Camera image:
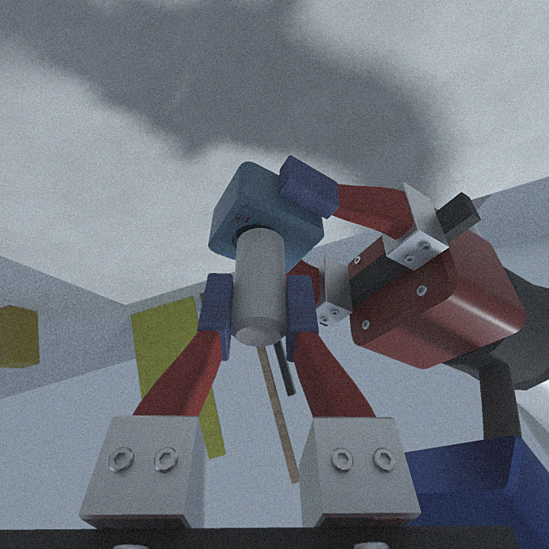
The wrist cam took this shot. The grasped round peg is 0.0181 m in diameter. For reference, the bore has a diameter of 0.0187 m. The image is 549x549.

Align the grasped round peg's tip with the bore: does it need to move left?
yes
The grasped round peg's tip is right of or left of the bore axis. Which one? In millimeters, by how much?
right, 1.8 mm
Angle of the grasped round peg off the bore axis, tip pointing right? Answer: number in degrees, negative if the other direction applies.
0
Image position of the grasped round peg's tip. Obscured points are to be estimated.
(260, 241)
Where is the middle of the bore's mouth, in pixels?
(256, 241)
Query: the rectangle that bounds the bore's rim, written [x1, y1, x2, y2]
[232, 224, 280, 257]
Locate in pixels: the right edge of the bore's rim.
(280, 242)
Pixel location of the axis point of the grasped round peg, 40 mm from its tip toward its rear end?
(258, 334)
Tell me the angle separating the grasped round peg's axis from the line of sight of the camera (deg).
47 deg
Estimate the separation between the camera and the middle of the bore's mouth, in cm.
12.7 cm
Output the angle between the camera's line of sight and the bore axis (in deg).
47 deg
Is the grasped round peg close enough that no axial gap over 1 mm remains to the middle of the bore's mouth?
yes
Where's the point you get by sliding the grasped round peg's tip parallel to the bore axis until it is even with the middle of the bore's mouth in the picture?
(260, 240)
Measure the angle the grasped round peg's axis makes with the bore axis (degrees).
0 deg
